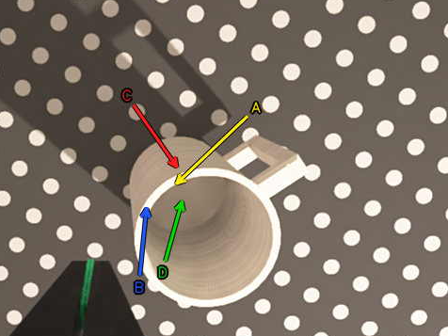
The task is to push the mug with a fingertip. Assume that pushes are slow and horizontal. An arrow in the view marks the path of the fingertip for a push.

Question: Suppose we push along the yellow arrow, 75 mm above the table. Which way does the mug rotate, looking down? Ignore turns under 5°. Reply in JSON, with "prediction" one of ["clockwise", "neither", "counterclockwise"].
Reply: {"prediction": "counterclockwise"}
